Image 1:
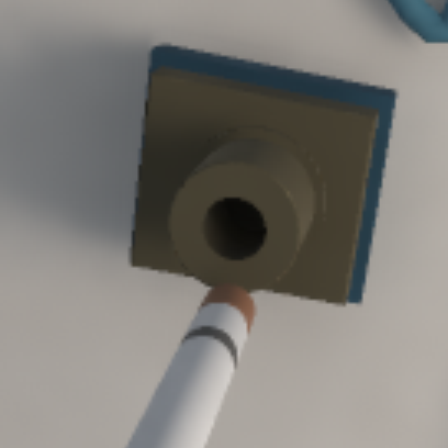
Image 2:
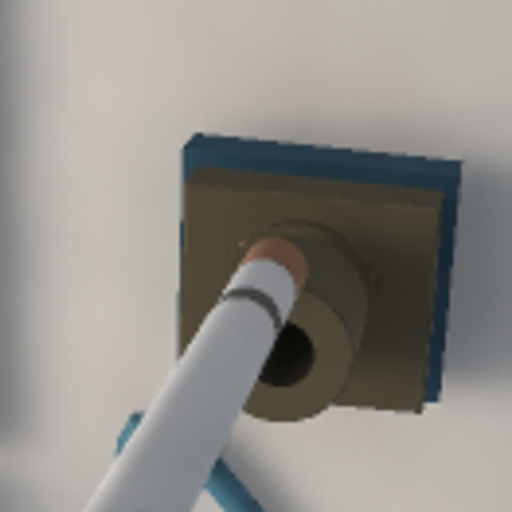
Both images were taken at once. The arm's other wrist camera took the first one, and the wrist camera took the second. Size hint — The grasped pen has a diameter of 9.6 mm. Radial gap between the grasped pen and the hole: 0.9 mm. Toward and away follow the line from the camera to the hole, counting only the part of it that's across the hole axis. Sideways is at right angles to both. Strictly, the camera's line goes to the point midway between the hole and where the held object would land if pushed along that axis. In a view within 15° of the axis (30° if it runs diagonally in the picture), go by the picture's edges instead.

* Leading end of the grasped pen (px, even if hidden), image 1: (229, 308)
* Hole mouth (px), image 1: (234, 229)
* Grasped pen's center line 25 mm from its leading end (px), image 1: (211, 348)
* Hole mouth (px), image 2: (278, 353)
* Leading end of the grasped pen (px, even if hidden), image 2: (277, 266)
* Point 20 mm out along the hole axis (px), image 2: (262, 397)
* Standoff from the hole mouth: 0 mm
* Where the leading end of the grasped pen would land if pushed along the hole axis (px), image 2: (277, 265)
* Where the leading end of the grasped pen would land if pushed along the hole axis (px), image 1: (229, 307)

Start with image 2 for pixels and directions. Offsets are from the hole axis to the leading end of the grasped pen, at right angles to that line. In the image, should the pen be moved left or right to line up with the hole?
Right

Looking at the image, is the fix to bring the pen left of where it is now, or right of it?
The fix is to bring it right.

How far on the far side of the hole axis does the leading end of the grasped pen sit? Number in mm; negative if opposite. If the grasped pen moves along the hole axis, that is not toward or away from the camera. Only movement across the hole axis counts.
-13

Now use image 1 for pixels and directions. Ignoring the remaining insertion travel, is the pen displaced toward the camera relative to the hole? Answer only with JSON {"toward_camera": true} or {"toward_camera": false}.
{"toward_camera": false}

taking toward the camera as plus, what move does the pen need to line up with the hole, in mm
+13 mm
